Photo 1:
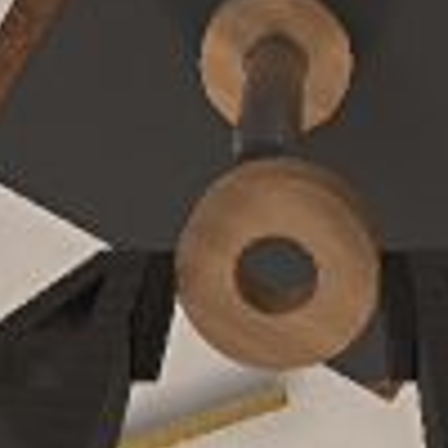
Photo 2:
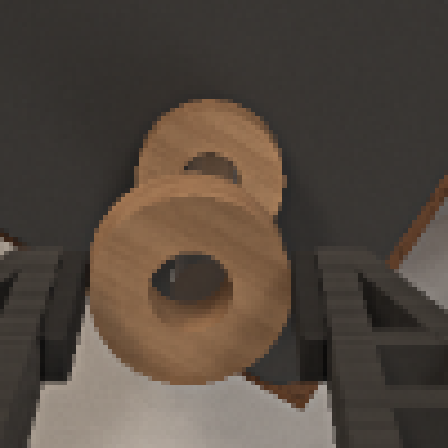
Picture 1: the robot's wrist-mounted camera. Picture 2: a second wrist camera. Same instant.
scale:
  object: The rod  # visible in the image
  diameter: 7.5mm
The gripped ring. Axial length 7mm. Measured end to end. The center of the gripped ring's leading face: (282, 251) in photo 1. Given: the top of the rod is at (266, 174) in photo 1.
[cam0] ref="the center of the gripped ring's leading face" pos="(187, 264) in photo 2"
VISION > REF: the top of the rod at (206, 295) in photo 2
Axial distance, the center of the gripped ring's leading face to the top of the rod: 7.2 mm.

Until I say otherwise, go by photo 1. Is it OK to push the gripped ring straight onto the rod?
No. Tilt the gripped ring's rear end 4 degrees right and 3 degrees away from the camera, pivoting on its leading end. Move the gripped ring 2 mm left and 6 mm towards the camera. Then guide it straight on.
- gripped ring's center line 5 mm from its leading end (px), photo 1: (278, 267)
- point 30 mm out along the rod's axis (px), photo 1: (256, 285)
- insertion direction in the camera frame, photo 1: [0.00, -0.32, 0.95]
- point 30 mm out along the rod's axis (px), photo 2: (202, 408)
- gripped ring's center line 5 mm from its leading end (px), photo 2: (189, 283)
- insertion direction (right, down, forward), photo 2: [0.00, -0.26, 0.97]
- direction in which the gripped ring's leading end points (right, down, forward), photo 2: [-0.07, -0.31, 0.95]
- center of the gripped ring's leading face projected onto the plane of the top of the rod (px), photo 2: (188, 243)
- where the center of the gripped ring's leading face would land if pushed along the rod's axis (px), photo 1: (284, 226)
